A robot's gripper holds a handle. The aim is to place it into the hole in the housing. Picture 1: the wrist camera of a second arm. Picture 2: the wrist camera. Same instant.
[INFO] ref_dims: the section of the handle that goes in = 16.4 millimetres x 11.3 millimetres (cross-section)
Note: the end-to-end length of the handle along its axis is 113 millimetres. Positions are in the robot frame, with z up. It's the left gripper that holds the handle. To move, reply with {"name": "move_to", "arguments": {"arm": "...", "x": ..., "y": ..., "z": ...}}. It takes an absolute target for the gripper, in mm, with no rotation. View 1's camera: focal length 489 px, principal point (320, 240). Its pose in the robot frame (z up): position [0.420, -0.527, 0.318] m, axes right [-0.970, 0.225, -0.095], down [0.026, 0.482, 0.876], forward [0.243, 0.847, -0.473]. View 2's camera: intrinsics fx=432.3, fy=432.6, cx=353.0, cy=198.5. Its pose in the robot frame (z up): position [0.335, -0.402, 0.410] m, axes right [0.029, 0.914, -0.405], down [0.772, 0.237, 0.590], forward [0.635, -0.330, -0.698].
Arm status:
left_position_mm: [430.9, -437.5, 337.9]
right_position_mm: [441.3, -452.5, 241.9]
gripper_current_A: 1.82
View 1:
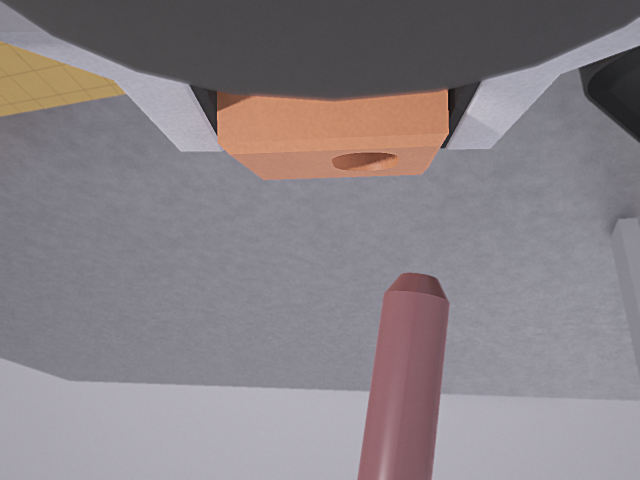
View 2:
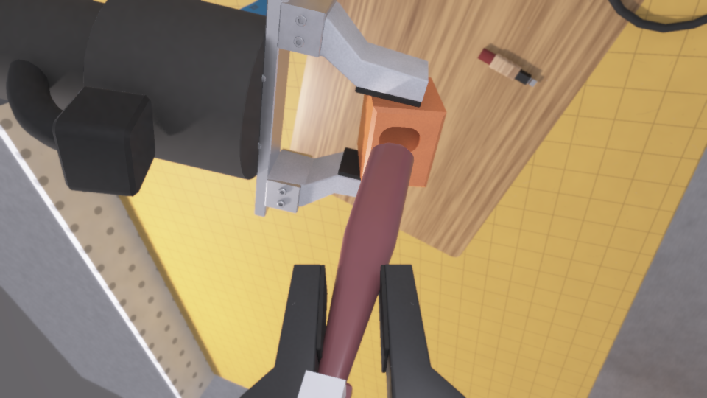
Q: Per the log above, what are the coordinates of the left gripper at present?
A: [430.9, -437.5, 337.9]
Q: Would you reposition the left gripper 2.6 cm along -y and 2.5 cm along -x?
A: {"name": "move_to", "arguments": {"arm": "left", "x": 405.9, "y": -463.5, "z": 337.9}}
